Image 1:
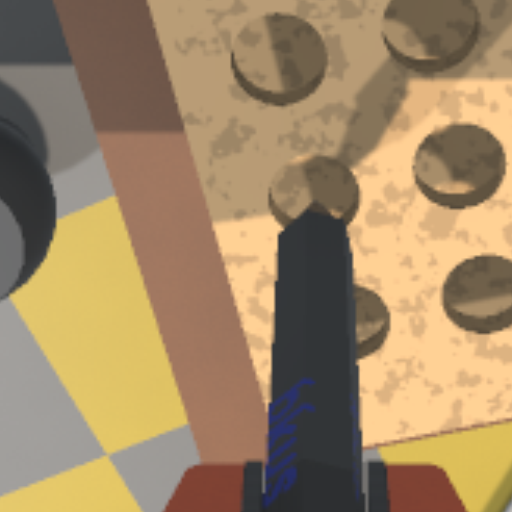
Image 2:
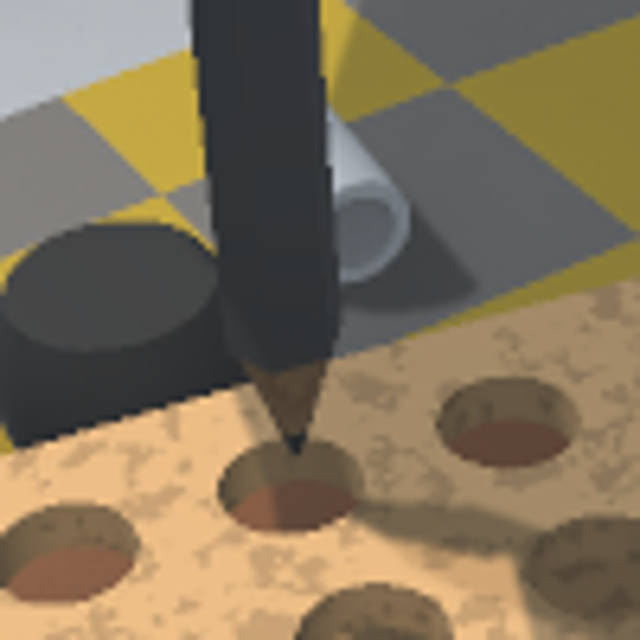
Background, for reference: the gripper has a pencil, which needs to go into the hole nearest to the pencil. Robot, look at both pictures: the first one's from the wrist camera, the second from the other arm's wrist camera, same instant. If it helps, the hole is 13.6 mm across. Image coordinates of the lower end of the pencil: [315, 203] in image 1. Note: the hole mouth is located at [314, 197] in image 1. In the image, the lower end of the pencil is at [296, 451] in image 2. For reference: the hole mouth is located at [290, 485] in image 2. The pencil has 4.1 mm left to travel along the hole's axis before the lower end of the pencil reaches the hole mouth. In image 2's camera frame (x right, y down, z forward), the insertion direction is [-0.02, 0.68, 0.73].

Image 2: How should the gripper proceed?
It's lined up and straight, so guide it straight in.

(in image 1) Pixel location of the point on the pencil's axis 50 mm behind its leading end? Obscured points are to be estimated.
[315, 385]

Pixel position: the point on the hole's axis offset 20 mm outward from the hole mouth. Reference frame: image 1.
[314, 258]

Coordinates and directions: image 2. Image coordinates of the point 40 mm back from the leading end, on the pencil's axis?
[260, 72]

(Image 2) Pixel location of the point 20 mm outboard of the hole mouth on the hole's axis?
[272, 311]

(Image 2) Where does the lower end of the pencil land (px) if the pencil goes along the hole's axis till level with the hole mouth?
[300, 485]

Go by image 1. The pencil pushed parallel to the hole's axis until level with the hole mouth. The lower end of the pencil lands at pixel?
[315, 192]
